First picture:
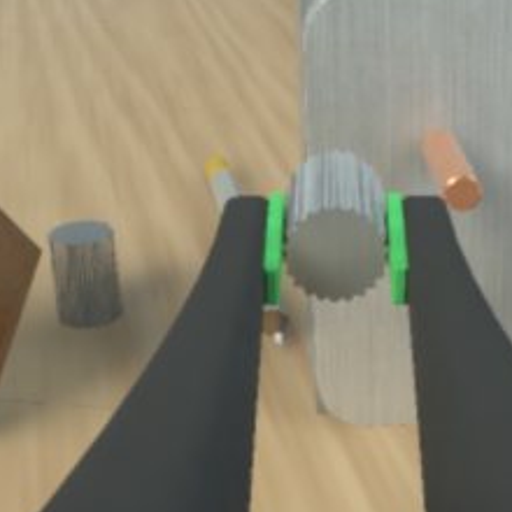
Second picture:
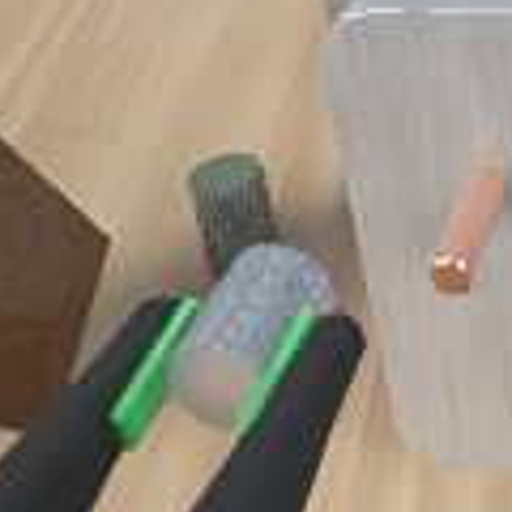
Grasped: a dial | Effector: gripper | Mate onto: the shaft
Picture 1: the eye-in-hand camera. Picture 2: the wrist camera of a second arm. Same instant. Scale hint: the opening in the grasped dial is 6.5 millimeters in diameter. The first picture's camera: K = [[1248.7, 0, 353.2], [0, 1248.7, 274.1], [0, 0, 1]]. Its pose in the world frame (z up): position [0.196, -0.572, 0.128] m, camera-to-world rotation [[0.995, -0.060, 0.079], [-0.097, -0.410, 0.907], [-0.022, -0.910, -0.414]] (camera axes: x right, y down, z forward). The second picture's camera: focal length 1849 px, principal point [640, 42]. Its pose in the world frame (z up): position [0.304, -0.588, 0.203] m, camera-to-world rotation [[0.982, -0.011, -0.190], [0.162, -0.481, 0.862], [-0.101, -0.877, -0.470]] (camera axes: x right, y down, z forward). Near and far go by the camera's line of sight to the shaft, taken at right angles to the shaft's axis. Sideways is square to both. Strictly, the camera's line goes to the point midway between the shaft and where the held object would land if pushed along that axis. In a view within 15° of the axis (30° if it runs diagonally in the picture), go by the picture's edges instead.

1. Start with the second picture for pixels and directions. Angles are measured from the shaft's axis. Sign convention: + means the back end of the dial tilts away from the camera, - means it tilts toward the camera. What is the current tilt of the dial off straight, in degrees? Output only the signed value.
+4
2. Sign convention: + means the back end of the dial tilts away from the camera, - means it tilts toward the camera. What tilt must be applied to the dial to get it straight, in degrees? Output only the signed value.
-4
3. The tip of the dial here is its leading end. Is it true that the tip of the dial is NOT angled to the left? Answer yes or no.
yes
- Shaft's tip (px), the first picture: [463, 194]
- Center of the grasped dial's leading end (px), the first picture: [335, 195]
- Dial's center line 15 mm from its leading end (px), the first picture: [335, 237]
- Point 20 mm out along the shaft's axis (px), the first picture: [487, 242]
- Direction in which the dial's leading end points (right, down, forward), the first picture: [-0.02, -0.45, 0.89]
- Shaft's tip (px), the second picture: [449, 279]
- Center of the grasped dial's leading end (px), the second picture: [283, 285]
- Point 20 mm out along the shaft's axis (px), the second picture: [410, 371]
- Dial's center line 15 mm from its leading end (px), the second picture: [237, 358]
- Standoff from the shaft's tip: 7 mm
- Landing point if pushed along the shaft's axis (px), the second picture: [300, 254]
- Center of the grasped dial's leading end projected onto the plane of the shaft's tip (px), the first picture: [331, 178]
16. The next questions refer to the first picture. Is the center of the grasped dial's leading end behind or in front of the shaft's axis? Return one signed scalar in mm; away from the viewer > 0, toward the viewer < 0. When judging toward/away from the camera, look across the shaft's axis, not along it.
-10
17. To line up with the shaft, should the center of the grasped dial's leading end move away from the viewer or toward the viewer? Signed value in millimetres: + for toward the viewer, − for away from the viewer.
-10
